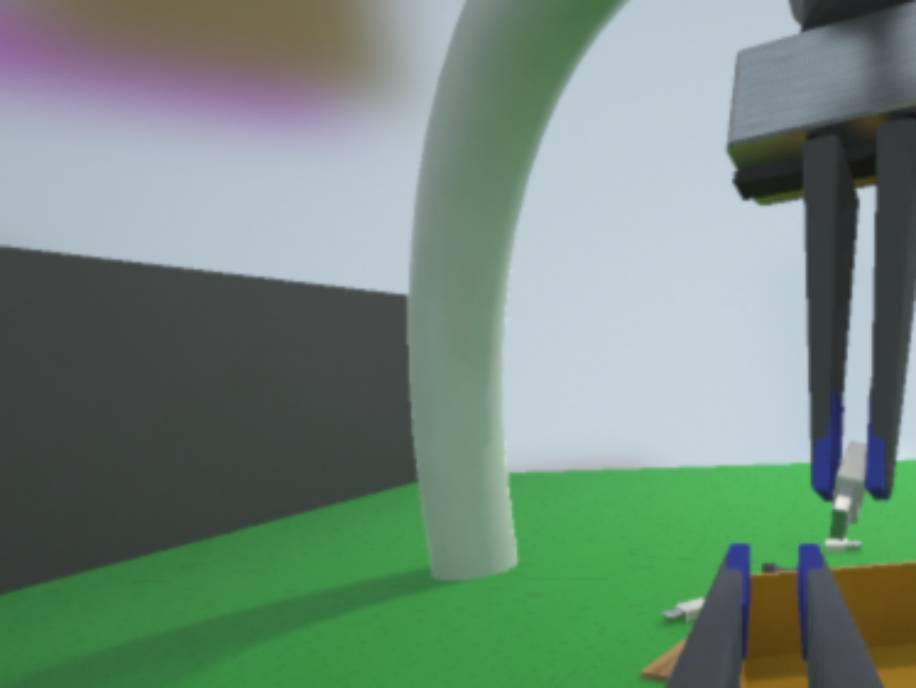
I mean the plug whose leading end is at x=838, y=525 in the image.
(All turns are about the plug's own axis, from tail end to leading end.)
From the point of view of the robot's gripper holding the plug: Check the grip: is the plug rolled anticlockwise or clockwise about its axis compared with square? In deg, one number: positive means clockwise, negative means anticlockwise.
-16
